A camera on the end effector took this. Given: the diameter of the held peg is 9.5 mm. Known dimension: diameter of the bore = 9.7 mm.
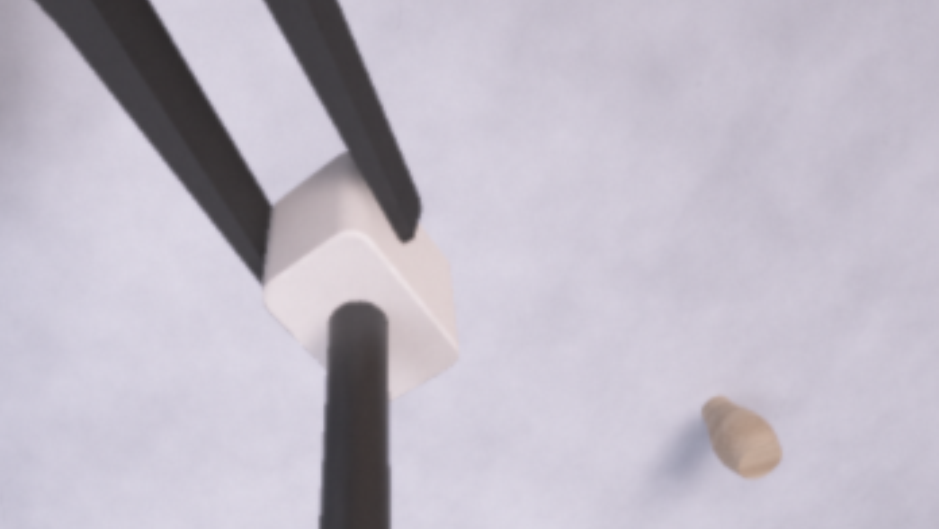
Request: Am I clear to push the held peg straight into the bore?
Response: Yes. It's lined up and straight, so guide it straight in.
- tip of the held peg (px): (358, 327)
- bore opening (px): (358, 326)
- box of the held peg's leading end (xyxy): [328, 301, 388, 351]
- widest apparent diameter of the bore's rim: 61 px
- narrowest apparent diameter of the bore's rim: 51 px
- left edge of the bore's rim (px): (327, 326)
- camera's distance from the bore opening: 15.1 cm
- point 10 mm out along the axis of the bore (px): (357, 366)
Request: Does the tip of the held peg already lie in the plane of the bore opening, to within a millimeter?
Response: yes
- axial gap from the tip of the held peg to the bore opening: 0 mm
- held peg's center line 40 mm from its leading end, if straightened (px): (357, 514)
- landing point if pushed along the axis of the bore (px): (358, 326)
